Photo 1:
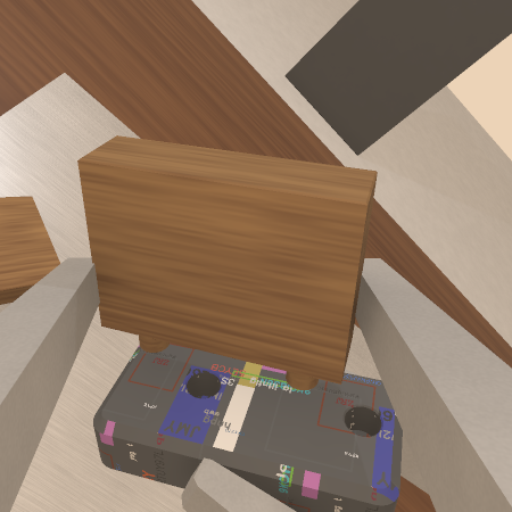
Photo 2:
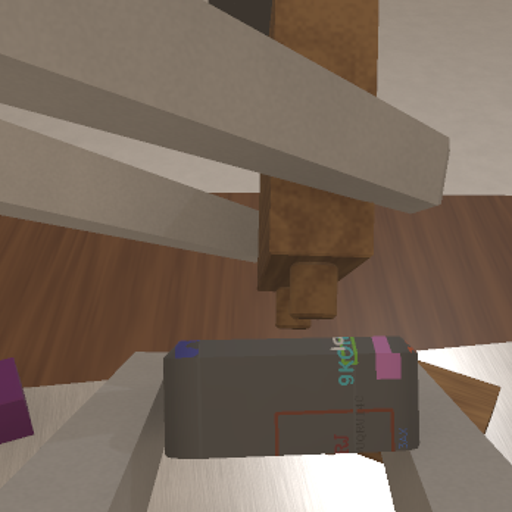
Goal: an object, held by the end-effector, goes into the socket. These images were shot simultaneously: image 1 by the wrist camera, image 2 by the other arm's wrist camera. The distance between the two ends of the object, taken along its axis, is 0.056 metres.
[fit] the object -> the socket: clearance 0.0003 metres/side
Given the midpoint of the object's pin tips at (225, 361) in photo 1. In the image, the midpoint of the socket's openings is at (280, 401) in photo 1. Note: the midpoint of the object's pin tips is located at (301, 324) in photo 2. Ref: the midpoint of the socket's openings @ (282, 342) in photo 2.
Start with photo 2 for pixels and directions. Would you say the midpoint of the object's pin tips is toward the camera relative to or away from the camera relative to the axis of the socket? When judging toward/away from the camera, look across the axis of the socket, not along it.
Away
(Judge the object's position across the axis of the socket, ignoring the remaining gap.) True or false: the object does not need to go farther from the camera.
True
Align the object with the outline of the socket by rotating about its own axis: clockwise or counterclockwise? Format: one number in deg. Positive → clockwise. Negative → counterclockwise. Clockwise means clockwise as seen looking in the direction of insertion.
-2
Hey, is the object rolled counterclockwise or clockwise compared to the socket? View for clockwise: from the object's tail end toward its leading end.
Clockwise
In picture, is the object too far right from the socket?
Yes
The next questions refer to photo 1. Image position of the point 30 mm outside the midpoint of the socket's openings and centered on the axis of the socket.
(286, 310)
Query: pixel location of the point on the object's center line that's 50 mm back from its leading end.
(225, 189)
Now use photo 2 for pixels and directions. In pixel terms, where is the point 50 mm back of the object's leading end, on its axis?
(307, 79)
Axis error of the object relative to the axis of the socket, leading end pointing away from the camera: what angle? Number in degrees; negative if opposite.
0
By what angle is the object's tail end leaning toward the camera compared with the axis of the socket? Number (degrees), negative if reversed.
0
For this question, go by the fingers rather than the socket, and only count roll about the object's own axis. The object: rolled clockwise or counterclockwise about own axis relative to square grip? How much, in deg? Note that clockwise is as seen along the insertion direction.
Clockwise, 20°
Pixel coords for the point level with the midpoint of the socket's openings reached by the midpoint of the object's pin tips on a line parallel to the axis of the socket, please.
(302, 343)
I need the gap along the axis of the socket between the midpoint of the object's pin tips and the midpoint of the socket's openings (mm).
4 mm
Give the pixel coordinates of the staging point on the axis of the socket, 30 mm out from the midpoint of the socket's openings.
(278, 175)
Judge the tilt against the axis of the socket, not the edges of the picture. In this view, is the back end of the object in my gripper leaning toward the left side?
No
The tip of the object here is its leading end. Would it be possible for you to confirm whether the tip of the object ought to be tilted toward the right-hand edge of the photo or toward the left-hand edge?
It ought to be tilted toward the right-hand edge.
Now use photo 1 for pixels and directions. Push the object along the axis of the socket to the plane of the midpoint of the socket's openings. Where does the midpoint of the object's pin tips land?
(225, 371)
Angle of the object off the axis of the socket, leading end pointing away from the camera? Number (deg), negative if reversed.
-3
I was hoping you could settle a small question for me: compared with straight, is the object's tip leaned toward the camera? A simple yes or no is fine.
Yes
